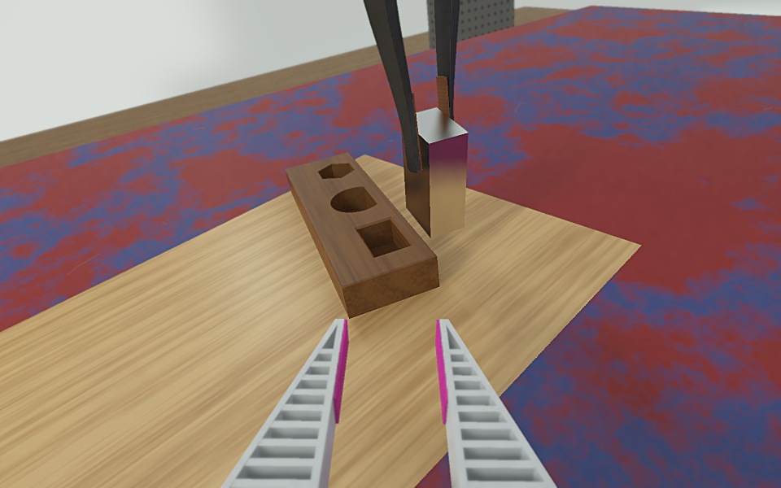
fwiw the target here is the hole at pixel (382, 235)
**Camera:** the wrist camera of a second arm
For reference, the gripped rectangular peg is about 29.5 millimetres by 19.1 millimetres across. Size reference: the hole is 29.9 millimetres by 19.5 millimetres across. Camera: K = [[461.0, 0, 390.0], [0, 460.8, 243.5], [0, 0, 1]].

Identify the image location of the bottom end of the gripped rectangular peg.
(434, 217)

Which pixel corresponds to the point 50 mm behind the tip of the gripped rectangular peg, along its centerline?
(433, 130)

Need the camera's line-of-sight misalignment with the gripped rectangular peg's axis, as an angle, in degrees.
52°

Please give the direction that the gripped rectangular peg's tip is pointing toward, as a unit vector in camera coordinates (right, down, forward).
[0.07, 0.75, 0.65]

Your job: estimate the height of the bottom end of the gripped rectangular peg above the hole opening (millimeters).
2.5 mm

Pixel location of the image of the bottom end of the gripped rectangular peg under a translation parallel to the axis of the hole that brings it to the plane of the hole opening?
(434, 221)

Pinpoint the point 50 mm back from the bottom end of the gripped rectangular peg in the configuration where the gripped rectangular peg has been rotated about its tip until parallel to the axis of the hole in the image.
(426, 125)

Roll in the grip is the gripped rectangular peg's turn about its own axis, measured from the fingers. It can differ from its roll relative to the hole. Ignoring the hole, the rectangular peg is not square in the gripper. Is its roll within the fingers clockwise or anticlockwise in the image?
Clockwise

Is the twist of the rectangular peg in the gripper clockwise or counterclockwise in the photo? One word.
clockwise

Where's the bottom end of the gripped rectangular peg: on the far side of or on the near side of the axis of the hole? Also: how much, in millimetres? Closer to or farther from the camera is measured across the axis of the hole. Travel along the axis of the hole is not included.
far side, 8.2 mm

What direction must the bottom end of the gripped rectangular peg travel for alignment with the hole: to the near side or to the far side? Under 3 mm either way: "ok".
near side

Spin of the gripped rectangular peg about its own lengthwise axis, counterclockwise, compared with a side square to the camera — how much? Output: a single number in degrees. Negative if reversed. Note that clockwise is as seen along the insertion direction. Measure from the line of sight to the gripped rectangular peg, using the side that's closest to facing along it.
+27

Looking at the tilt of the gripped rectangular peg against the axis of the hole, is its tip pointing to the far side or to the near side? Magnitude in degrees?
far side, 7°

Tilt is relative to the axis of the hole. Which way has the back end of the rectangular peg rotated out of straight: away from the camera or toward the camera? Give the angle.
Toward the camera, 7°

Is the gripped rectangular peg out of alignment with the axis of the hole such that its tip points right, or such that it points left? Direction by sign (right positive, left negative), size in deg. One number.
-3

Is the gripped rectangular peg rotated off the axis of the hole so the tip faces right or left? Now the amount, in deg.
left, 3°
